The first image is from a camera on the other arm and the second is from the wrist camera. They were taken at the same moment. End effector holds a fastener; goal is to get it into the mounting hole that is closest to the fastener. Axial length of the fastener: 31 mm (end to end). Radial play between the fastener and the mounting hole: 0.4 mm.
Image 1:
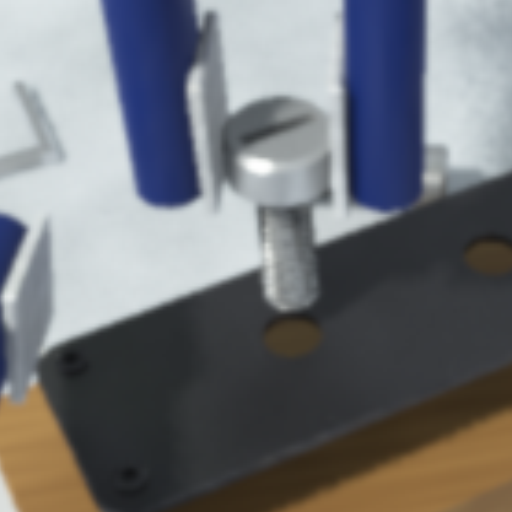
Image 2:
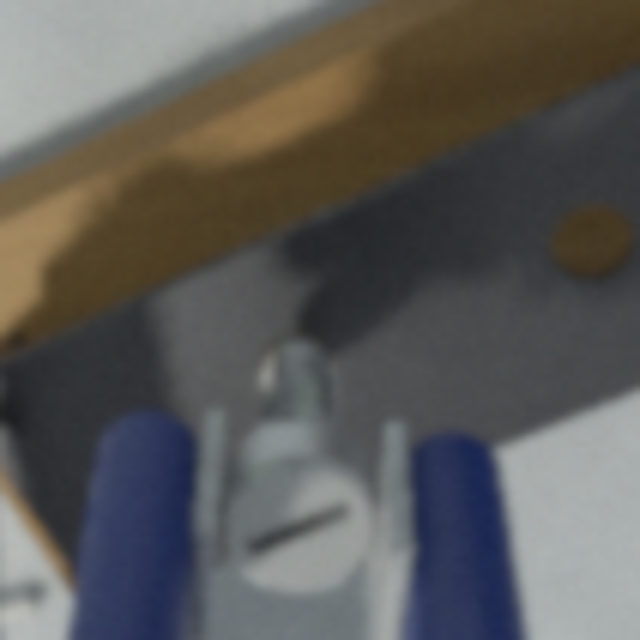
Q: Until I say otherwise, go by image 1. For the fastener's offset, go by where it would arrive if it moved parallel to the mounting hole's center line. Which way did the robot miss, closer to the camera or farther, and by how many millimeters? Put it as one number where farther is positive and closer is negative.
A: +3 mm
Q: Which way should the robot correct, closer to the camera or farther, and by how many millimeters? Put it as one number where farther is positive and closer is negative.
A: -3 mm
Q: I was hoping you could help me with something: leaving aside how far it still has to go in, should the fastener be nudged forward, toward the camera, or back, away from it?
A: forward
